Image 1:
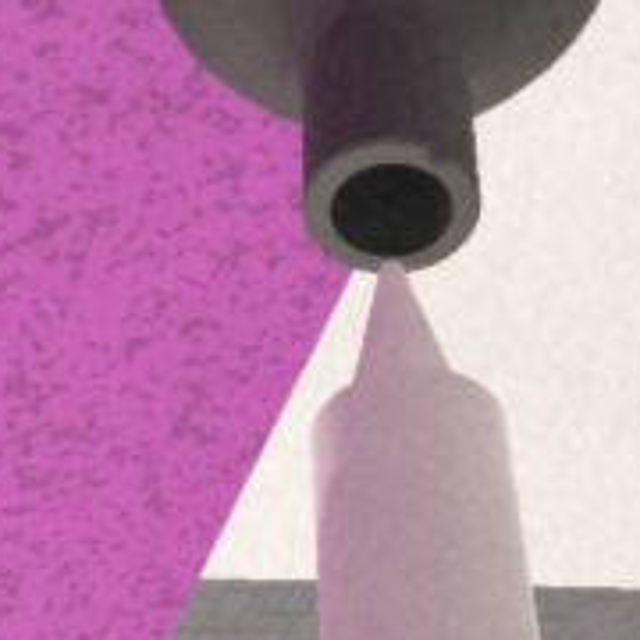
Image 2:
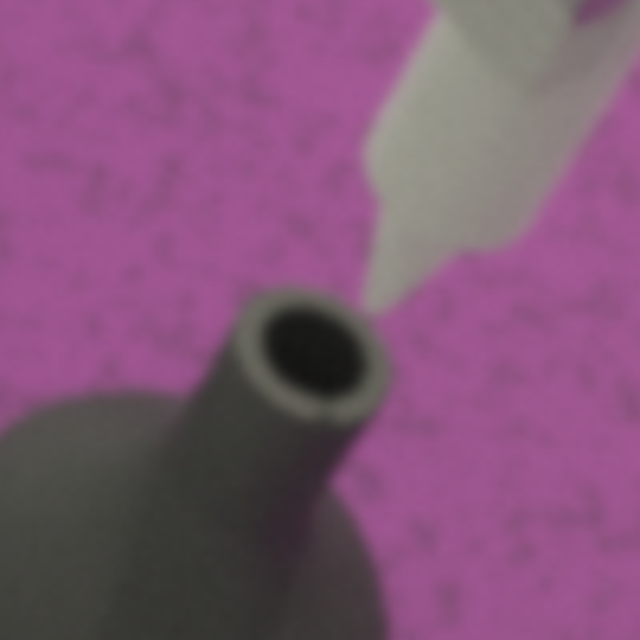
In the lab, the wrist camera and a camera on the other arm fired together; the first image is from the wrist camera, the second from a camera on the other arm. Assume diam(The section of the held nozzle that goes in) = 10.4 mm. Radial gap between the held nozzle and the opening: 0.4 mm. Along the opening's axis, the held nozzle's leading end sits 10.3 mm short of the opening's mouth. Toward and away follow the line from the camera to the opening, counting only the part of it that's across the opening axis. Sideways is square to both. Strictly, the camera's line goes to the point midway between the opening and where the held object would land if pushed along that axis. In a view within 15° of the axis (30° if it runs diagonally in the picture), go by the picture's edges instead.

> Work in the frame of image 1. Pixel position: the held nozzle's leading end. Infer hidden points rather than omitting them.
[391, 270]
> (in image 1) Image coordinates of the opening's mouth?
[391, 211]
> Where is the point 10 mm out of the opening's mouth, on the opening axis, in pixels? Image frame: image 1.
[394, 288]
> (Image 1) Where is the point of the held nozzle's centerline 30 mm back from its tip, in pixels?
[419, 542]
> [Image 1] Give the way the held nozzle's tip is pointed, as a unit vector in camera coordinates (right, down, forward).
[-0.05, -0.76, 0.65]
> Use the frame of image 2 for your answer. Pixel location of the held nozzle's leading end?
[374, 305]
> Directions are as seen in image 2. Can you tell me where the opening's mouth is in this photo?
[314, 352]
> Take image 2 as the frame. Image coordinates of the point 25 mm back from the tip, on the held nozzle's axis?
[477, 133]
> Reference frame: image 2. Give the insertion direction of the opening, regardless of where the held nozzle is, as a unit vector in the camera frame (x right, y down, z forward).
[-0.32, 0.51, 0.80]
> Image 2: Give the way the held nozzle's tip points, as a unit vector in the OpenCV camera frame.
[-0.29, 0.49, 0.82]
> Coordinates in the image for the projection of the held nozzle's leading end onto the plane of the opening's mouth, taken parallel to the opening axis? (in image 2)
[332, 370]
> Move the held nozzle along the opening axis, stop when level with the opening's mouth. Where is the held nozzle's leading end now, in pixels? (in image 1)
[388, 190]
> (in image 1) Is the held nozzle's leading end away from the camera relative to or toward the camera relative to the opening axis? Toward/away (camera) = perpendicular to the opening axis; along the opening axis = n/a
Toward
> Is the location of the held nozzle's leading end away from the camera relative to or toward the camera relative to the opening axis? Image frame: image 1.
Toward
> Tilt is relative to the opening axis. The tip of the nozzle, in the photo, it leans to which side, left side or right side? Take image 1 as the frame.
left
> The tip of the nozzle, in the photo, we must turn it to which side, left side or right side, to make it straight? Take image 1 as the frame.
right
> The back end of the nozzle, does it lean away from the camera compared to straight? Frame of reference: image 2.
No
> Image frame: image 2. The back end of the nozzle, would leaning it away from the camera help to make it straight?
Yes
